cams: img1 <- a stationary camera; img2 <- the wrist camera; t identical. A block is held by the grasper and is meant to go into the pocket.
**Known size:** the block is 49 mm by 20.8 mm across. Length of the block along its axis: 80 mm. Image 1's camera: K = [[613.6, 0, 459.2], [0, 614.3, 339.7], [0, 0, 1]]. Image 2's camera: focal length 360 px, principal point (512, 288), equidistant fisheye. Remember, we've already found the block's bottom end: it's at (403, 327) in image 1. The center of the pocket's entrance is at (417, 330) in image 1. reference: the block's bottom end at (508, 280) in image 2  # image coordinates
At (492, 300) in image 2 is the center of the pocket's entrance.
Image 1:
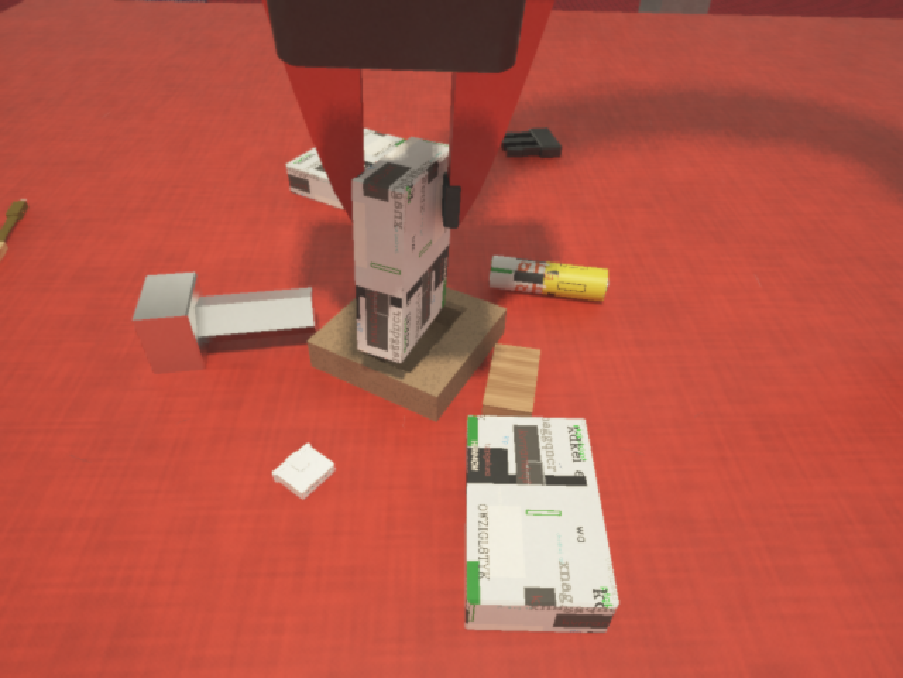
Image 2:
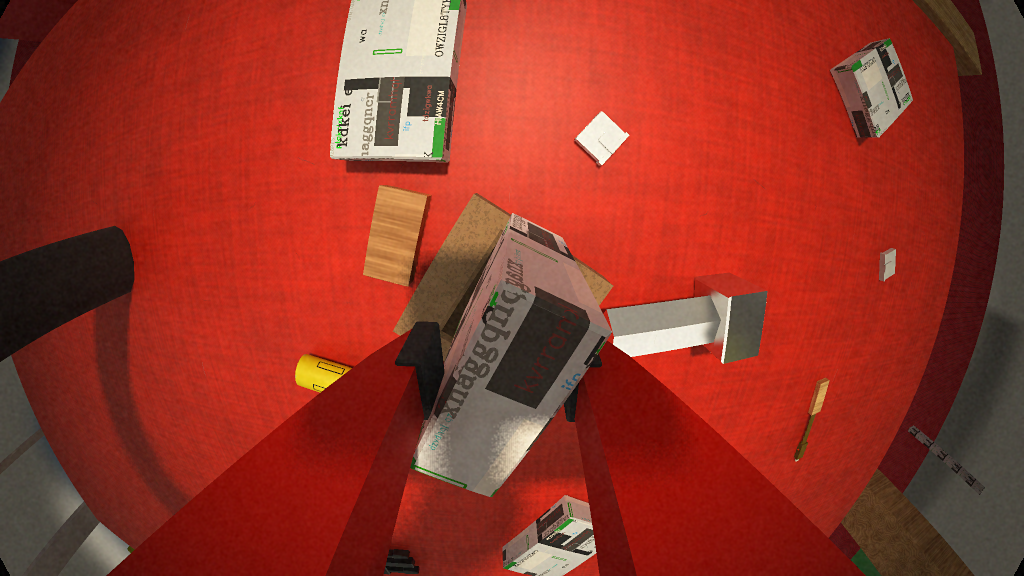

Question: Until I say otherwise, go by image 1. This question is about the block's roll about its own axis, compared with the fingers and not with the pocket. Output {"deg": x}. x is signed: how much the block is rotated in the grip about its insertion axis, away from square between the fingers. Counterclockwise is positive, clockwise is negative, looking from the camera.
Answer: {"deg": -26.4}
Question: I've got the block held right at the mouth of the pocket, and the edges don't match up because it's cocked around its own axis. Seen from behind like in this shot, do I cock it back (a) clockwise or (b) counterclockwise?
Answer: a
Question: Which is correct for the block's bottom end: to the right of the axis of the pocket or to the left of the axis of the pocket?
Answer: Left
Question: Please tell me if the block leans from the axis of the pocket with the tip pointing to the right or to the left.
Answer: Left
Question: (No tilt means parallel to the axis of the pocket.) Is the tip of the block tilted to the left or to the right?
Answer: The tip is tilted to the left.
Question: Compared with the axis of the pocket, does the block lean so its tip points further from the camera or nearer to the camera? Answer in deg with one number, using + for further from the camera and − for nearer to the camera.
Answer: -3.1
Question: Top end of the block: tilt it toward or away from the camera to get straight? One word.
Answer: toward
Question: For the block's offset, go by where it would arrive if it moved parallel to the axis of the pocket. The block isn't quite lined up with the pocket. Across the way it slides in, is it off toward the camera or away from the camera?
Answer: toward
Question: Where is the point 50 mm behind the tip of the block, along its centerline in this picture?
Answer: (405, 230)
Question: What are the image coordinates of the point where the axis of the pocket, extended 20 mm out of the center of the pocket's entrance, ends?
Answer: (417, 297)
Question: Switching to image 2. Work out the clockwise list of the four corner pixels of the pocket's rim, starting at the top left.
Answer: (502, 235), (548, 265), (484, 357), (440, 332)
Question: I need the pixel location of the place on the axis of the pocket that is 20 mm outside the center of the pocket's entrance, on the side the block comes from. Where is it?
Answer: (491, 316)
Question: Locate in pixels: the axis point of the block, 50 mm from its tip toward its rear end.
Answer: (502, 341)
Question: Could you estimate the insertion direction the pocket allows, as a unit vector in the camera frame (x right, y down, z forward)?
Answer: [-0.03, -0.29, 0.96]
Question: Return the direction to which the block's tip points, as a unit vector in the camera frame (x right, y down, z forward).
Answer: [0.02, -0.34, 0.94]
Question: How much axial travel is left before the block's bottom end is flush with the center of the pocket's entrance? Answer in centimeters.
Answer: 1.2 cm
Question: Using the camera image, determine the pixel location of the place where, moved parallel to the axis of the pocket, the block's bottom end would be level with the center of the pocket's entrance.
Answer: (508, 272)
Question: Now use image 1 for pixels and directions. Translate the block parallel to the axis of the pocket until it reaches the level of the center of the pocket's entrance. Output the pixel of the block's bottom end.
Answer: (404, 346)
